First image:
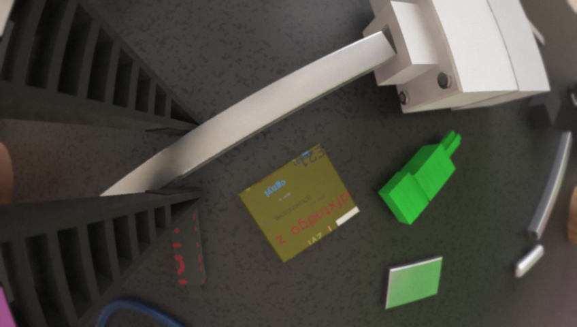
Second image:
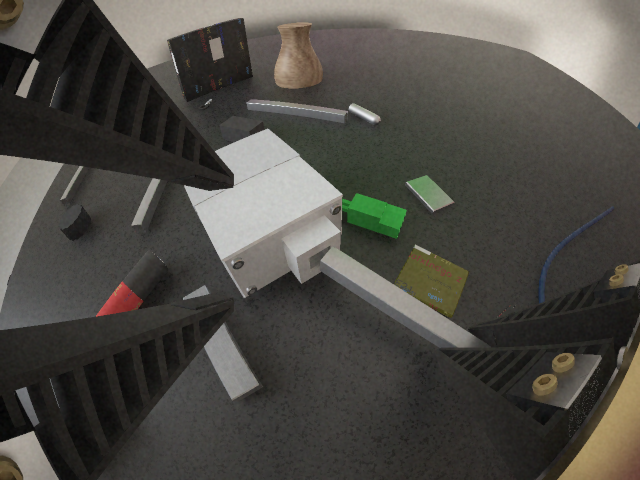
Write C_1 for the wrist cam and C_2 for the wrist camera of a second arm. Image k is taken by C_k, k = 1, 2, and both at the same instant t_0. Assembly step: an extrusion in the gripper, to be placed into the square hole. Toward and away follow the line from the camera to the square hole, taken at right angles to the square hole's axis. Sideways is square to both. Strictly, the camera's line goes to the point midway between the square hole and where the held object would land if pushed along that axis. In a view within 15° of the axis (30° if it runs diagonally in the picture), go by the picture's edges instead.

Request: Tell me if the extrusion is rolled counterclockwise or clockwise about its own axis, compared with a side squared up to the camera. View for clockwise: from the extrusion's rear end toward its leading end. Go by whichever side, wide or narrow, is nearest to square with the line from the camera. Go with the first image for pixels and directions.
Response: counterclockwise

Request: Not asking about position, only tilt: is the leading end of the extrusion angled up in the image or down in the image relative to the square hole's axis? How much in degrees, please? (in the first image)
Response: 20.4 degrees up

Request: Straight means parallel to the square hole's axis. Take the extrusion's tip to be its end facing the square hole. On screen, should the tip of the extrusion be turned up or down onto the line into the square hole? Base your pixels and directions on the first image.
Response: down

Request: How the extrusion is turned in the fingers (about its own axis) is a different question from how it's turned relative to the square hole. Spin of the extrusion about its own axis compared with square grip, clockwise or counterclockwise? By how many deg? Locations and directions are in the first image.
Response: 2.5 degrees clockwise

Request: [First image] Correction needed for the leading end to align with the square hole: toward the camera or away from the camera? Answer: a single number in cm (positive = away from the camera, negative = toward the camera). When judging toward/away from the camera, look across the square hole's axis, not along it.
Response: +0.24

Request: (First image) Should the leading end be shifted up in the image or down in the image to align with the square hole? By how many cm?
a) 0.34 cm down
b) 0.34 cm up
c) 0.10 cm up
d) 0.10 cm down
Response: c

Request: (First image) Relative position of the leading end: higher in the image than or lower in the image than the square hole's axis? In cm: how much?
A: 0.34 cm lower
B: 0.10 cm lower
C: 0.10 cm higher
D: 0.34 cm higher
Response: B
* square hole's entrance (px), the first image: (384, 45)
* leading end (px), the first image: (383, 48)
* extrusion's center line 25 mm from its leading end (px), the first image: (323, 77)
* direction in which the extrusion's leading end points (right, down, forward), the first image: [0.87, -0.50, 0.03]
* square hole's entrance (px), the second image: (320, 259)
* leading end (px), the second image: (326, 258)
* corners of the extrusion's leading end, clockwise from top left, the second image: (333, 245), (331, 256), (319, 270), (320, 260)
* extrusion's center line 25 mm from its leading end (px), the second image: (371, 287)
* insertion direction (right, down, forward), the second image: [-0.58, -0.65, 0.50]
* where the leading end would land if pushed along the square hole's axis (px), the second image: (323, 255)
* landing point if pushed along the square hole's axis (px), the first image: (388, 48)

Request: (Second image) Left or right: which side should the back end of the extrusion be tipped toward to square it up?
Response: Left

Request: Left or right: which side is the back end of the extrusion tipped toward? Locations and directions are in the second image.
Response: Right
